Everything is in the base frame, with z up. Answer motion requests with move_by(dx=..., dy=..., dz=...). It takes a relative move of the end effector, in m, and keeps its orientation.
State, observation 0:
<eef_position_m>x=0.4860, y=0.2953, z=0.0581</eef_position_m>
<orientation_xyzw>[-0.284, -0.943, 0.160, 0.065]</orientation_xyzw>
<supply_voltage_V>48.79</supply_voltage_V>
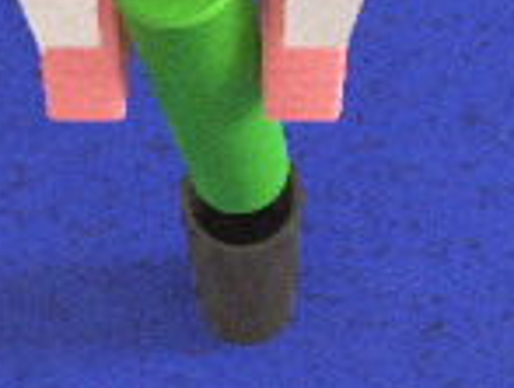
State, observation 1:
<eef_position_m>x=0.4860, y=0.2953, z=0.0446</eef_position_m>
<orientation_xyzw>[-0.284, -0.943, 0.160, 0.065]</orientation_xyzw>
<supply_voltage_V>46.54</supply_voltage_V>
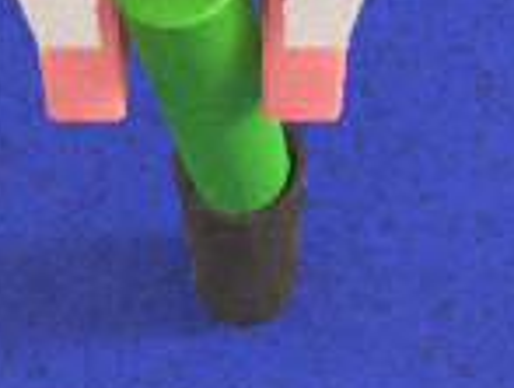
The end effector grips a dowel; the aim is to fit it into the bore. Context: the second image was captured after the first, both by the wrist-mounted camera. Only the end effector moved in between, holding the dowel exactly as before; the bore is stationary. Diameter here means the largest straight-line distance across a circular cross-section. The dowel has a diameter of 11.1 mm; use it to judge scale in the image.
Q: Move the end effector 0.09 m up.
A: move_by(dx=0.0000, dy=0.0000, dz=0.0900)
